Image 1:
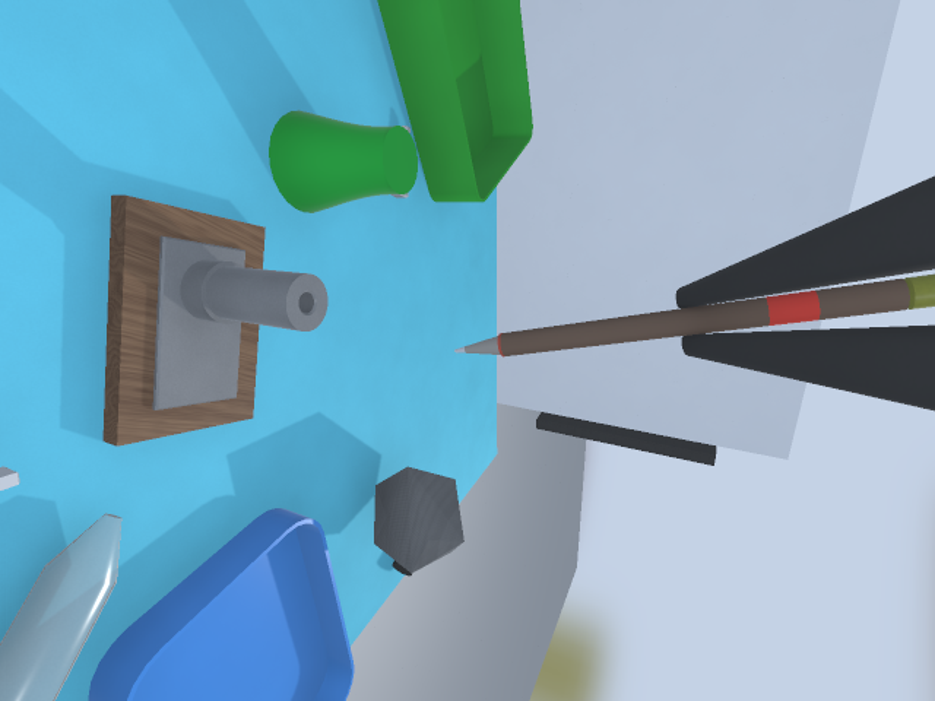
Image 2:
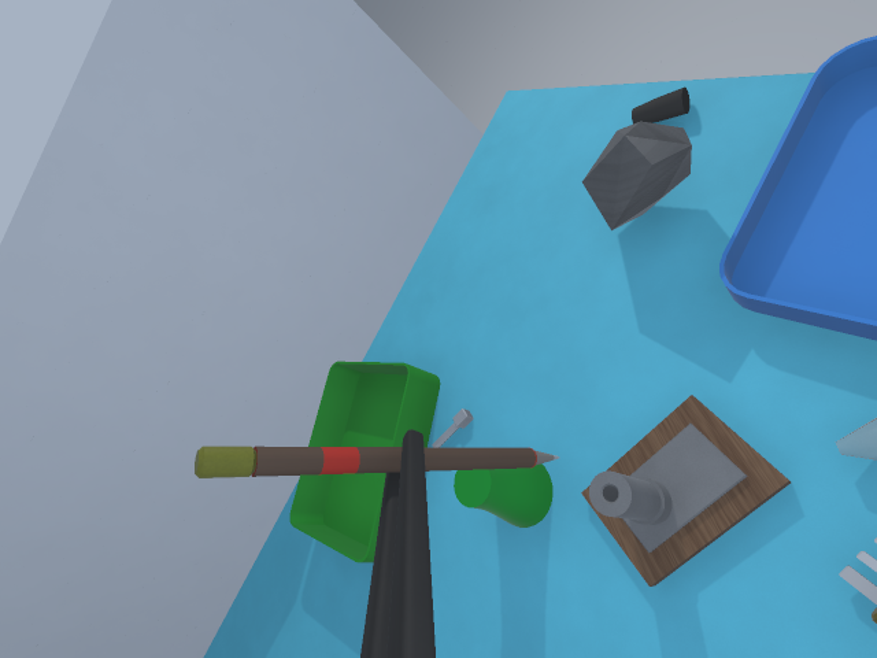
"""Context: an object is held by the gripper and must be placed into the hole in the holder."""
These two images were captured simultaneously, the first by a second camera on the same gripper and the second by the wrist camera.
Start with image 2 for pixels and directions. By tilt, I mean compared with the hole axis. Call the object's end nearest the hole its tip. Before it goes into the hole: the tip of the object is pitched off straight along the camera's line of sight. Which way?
Toward the lens
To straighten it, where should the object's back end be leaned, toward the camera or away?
It should be leaned toward the camera.
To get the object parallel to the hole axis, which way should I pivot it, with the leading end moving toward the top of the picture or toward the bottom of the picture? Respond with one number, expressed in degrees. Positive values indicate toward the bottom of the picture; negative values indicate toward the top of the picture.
10.1
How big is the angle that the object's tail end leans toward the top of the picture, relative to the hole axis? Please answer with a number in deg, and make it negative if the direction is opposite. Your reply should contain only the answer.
-10.1
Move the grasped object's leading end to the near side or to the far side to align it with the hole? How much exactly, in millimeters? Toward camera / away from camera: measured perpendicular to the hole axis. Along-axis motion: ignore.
Far side, 3 mm
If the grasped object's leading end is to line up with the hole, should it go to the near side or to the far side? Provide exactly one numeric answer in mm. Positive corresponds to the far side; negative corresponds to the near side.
3
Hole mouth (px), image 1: [308, 302]
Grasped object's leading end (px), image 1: [454, 351]
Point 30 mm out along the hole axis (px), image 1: [370, 310]
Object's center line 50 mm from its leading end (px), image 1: [601, 332]
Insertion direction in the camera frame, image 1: [-0.90, -0.14, 0.41]
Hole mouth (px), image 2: [609, 493]
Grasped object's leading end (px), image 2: [558, 457]
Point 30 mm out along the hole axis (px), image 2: [583, 488]
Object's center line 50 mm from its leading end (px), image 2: [466, 458]
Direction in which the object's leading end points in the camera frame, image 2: [0.81, 0.13, 0.57]
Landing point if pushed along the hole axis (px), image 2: [619, 474]
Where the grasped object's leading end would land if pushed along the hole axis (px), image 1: [313, 329]
